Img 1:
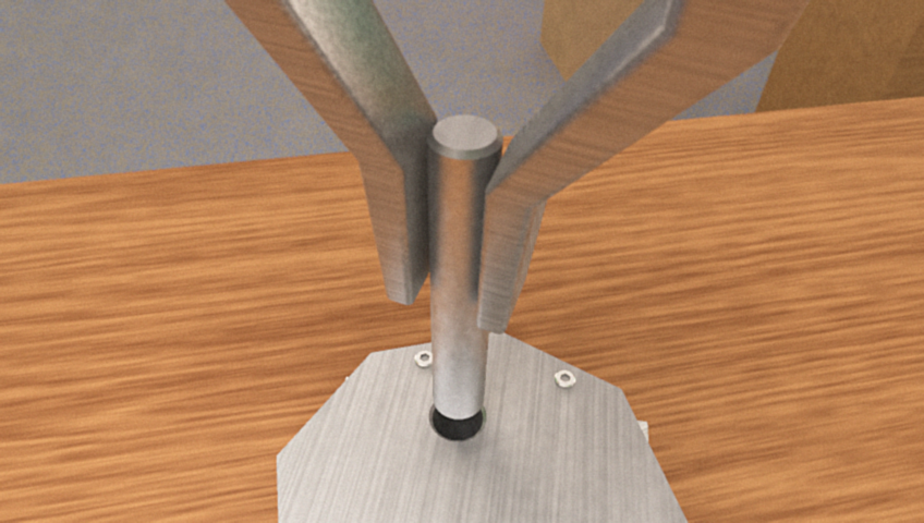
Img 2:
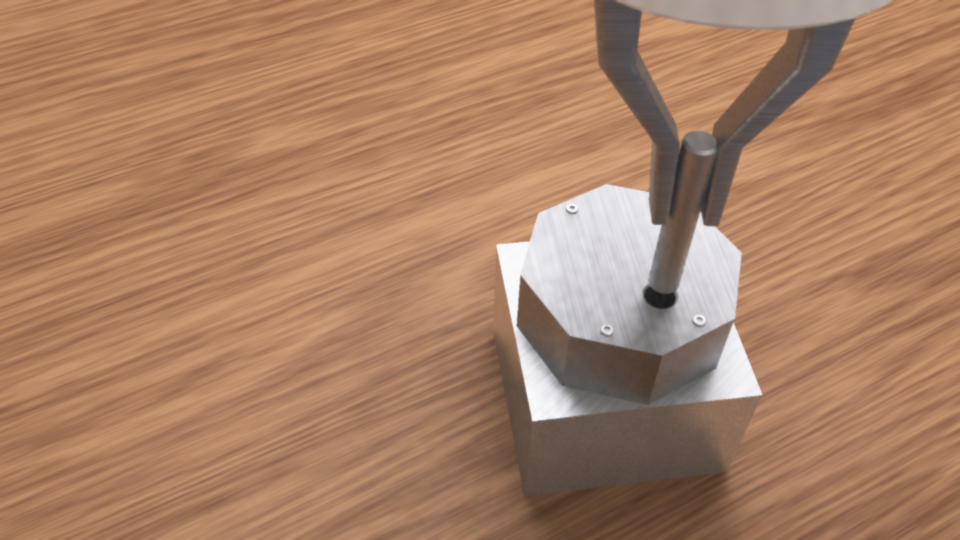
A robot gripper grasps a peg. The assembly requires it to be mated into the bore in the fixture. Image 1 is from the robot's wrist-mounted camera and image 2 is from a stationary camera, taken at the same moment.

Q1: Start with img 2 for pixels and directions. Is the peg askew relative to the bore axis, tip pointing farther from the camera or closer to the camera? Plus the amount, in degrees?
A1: 0 degrees
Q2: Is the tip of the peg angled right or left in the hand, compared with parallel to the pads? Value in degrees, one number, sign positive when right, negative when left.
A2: -2
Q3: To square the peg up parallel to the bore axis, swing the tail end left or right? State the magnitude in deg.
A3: 0 degrees
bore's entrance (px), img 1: (457, 416)
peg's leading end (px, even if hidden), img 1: (458, 399)
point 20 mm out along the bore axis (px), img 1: (459, 355)
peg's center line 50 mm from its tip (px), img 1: (463, 201)
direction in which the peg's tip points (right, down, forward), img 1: [-0.02, 0.72, 0.69]
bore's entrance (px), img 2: (660, 295)
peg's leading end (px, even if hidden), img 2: (663, 283)
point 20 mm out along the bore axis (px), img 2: (670, 255)
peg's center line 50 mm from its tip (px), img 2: (693, 171)
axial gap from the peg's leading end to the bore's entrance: 6.1 mm
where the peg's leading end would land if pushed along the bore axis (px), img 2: (660, 295)
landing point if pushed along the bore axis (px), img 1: (458, 416)
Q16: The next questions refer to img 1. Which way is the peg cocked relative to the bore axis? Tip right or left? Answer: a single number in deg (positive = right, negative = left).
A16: 0
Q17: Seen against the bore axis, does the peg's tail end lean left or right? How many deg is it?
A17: 0 degrees
